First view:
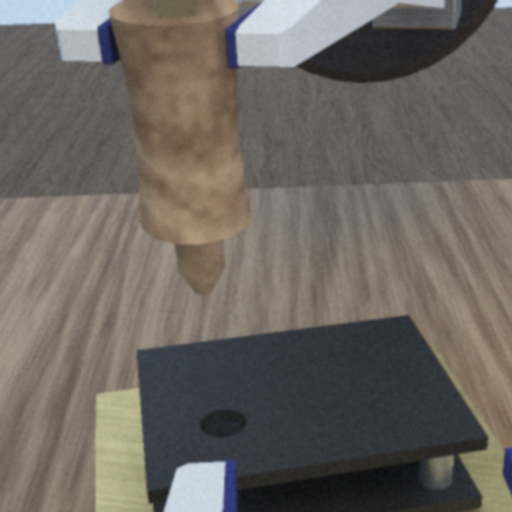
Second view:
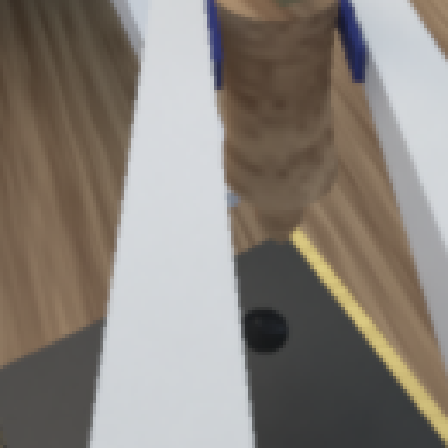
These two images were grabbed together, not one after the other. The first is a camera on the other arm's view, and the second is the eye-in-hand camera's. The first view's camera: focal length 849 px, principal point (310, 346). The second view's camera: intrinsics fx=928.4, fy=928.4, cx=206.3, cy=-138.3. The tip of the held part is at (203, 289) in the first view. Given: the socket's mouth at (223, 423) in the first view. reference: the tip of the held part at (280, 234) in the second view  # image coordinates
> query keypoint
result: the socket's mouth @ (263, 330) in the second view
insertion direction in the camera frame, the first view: [0.03, 0.85, 0.52]
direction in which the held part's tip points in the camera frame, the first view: [0.02, 0.81, 0.59]
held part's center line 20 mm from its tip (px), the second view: (278, 108)
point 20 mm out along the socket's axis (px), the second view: (266, 231)
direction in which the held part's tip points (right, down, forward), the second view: [0.04, 0.91, 0.41]
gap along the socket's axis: 21 mm
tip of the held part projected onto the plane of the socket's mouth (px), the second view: (276, 339)
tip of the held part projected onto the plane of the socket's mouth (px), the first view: (216, 415)
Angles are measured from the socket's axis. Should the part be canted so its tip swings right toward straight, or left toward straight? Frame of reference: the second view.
Left
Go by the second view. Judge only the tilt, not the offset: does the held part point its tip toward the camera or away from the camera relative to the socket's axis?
toward
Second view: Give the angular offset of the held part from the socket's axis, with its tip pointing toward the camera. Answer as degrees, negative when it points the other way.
4
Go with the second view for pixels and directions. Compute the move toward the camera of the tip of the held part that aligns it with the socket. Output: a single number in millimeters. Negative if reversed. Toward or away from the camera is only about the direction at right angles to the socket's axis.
-1
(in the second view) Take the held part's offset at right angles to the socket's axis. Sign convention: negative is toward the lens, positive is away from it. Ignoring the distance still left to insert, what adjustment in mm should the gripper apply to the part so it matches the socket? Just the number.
1
